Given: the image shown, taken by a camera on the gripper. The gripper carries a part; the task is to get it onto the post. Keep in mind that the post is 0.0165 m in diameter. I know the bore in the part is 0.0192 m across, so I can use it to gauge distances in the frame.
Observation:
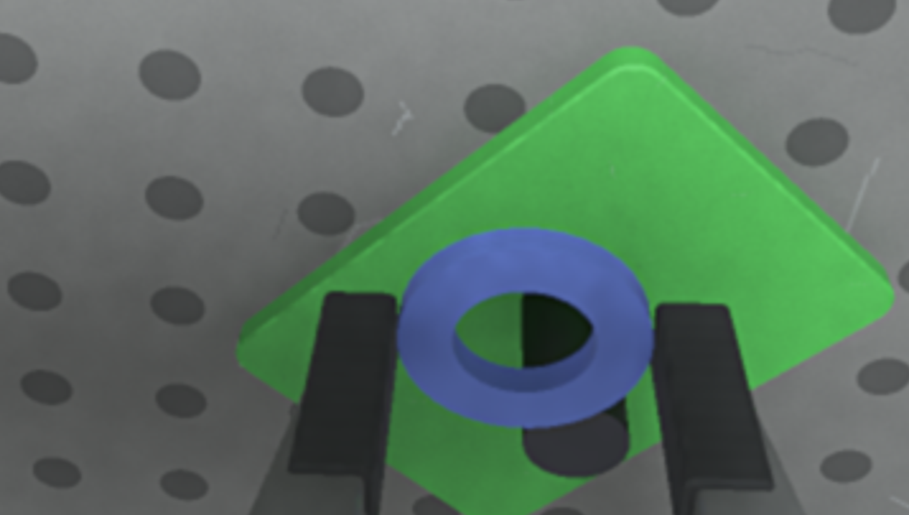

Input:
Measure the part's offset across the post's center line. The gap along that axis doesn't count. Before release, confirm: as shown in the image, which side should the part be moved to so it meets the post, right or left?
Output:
Right
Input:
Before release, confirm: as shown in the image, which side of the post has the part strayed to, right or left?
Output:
Left
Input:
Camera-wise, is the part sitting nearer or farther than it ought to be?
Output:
nearer
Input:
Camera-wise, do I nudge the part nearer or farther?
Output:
farther
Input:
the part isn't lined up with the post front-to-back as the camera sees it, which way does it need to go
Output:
back, away from the camera
